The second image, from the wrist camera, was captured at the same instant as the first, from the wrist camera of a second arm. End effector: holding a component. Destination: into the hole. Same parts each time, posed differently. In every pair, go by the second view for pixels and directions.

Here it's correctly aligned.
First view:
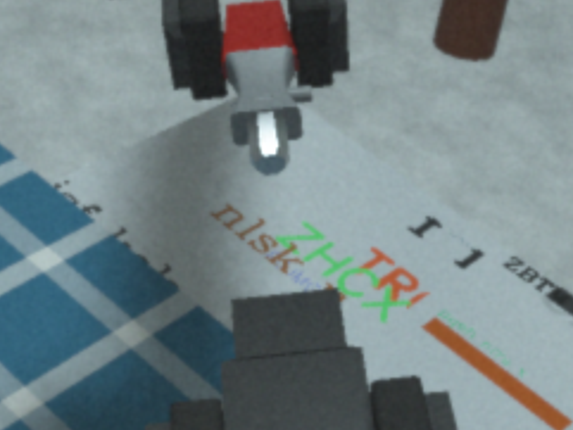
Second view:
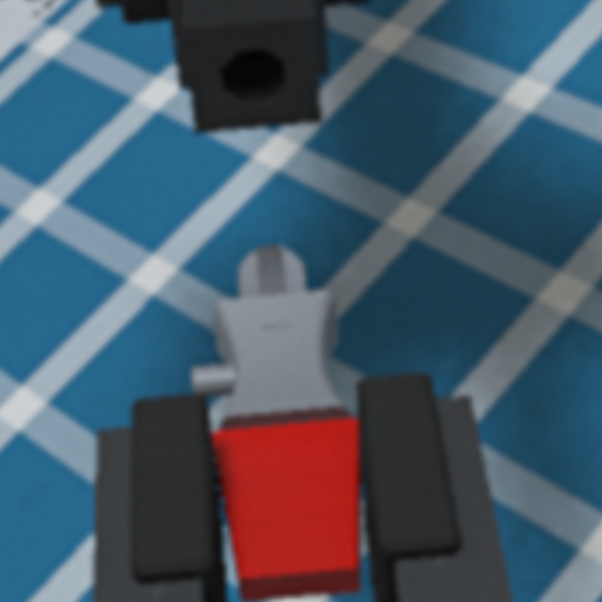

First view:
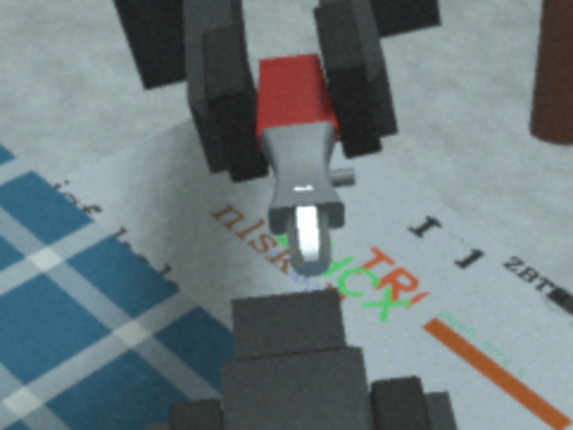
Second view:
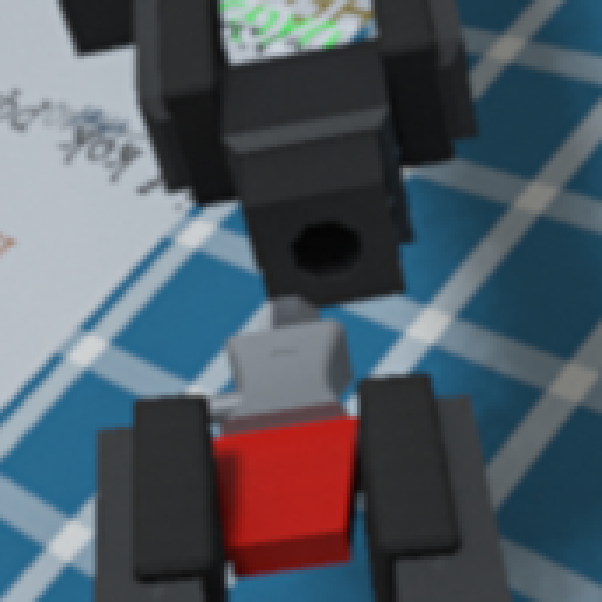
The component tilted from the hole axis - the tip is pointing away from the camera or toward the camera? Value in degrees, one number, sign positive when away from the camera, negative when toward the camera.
9

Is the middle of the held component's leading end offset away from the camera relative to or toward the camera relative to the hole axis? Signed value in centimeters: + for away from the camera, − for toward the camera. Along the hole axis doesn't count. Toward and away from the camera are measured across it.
0.1
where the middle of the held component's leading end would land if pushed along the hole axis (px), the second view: [286, 260]

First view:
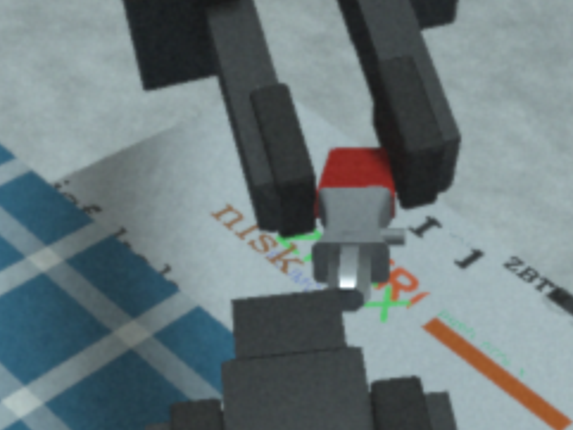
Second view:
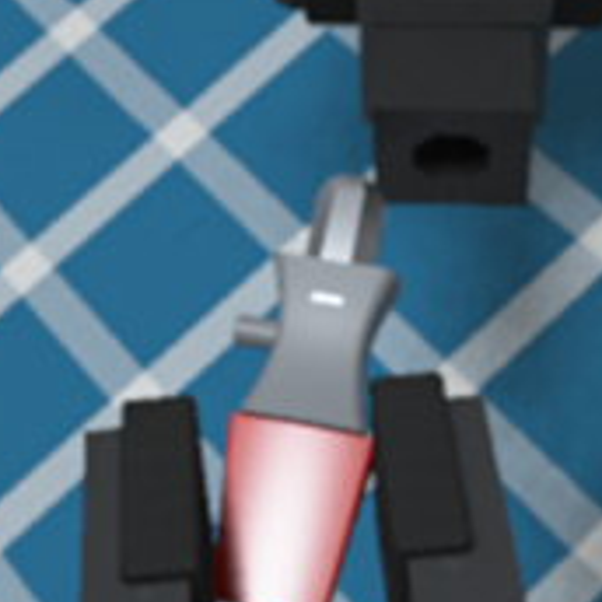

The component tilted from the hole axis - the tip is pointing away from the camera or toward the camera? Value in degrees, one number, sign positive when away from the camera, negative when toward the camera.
-15

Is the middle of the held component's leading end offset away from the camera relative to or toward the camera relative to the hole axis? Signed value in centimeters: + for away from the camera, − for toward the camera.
0.0
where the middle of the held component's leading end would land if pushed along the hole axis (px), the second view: [357, 157]
